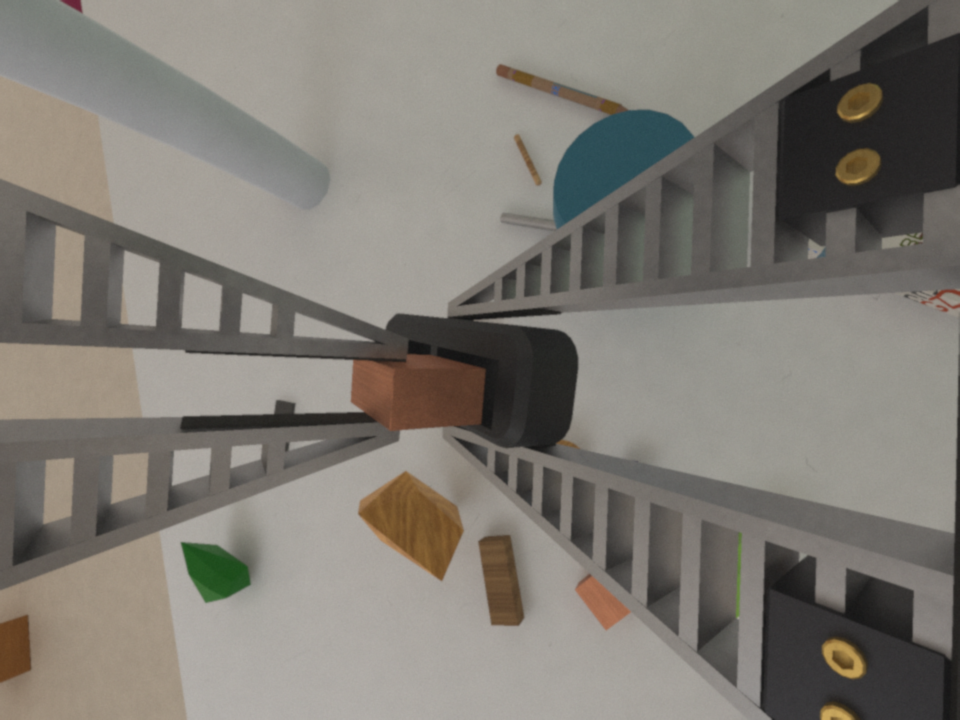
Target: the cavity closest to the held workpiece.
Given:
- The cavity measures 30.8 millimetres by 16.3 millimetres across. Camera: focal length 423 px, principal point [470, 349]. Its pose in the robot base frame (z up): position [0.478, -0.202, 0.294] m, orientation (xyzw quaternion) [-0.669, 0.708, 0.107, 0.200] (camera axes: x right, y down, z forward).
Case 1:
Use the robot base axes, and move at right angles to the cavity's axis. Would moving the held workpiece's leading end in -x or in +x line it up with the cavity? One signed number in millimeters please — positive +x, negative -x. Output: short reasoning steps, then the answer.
Move down in the image ≈ -0.7 mm, along [-1.00, 0.06, -0.04]
Move away from the camera ≈ 4.1 mm, along [0.07, 0.84, -0.54]
x: -0.7 × -1.0 + 4.1 × 0.07 = 1.0 mm
Answer: 1.0
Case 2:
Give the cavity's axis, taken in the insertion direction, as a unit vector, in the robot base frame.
[0.00, -0.54, -0.84]
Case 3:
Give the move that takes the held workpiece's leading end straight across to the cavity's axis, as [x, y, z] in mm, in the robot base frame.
[0.9, 3.4, -2.2]
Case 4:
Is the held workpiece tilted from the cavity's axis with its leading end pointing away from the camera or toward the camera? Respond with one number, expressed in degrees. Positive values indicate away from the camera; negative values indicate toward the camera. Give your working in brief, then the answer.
If it were straight, the held workpiece would be seen about 60° from end-on
It's seen about 60° from end-on
Its back end leans 60 - 60 = 0°
Answer: 0
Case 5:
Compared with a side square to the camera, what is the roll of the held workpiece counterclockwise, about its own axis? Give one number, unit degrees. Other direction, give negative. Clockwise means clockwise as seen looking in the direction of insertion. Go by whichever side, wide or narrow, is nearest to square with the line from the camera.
-11
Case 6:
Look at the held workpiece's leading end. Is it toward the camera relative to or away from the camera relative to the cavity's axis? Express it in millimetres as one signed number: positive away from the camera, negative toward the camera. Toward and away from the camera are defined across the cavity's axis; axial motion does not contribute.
-4.1
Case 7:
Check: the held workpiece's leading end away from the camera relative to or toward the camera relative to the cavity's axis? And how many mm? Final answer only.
Toward, 4.1 mm
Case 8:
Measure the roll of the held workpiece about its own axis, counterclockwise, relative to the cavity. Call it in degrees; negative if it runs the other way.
1
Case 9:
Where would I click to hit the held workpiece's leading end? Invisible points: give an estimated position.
[453, 386]
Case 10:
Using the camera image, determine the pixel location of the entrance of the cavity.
[461, 383]
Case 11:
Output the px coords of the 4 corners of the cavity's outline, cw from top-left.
[437, 346], [499, 360], [491, 430], [431, 401]
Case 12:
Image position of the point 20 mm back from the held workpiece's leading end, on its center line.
[375, 387]
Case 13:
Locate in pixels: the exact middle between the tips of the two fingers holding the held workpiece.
[397, 387]
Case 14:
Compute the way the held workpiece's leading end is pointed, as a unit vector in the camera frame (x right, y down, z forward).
[0.85, 0.03, 0.53]
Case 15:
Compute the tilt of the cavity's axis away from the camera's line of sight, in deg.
59°
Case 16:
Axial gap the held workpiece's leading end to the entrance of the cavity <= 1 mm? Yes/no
No
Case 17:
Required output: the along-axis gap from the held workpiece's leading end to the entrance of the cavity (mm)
4.6 mm
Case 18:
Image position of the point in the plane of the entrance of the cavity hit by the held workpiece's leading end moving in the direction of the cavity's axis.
[469, 386]
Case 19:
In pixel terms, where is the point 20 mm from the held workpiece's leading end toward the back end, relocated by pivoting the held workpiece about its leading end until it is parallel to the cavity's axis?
[375, 385]
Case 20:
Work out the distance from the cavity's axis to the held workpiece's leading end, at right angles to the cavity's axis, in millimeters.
4.2 mm
